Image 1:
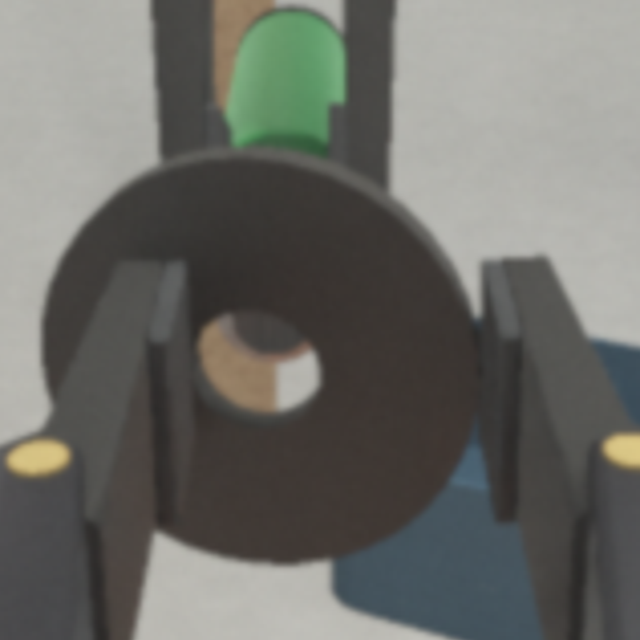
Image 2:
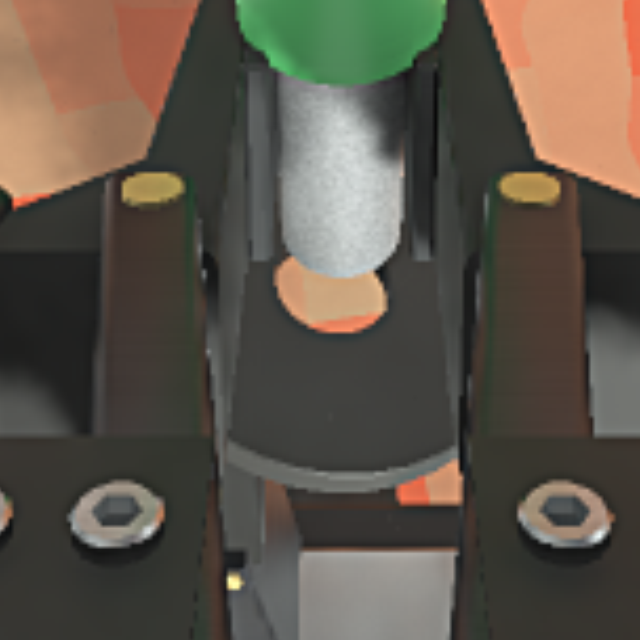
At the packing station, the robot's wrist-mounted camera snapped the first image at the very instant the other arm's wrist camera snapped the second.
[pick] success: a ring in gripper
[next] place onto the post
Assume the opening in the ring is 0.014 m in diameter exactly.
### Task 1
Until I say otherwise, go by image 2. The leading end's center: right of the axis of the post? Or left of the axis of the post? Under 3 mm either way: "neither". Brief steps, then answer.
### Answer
Leading end at (333, 279), post at (341, 235)
Gap along the axis ≈ 9.5 mm
Pushed straight on, it lands at (333, 235)
Its miss has a component of 7.3 px left
Scale that way ≈ 8.75 px/mm
Offset = 7.3 / 8.75 = 0.8 mm
Answer: neither
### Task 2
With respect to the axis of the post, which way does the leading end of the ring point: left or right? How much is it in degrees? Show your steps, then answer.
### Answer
Leading end at (333, 279)
10 mm back along its center line: (320, 322)
If it were straight, that would be at (334, 323)
The difference has a component of 13.7 px left
At about 8.13 px/mm, that's 13.7 / 8.13 = 1.7 mm
Its tail end leans asin(1.7 / 10) = 10° that way, so its leading end points right
Answer: right, 10°
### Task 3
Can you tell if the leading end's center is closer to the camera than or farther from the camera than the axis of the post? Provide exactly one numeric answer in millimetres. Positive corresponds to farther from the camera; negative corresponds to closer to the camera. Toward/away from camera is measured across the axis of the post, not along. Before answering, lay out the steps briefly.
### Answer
Image 2: leading end at (333, 279), post at (341, 235)
Image 1: leading end at (262, 354), post at (272, 318)
Let g be the gap along the axis, d the offset away from image 2's camera, and s the offset to the right in image 2
s ≈ -0.8 mm
In image 2 it looks 5.2 mm out along the axis: 0.54 g - 0.84 d = 5.2
In image 1 it looks 4.0 mm out along the axis: 0.42 g + 0.9 d - 0.09 s = 4.0
Solving: g = 9.5 mm, d = -0.1 mm
Answer: -0.1
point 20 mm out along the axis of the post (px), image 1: (266, 399)
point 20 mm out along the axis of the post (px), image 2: (341, 324)
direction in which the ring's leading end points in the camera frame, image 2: [0.17, -0.68, -0.71]
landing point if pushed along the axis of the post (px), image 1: (265, 317)
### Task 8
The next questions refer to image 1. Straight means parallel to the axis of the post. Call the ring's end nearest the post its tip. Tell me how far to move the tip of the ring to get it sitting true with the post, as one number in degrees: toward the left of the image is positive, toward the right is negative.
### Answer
10°
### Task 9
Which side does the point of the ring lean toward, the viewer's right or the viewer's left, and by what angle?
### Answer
The viewer's right, 10°
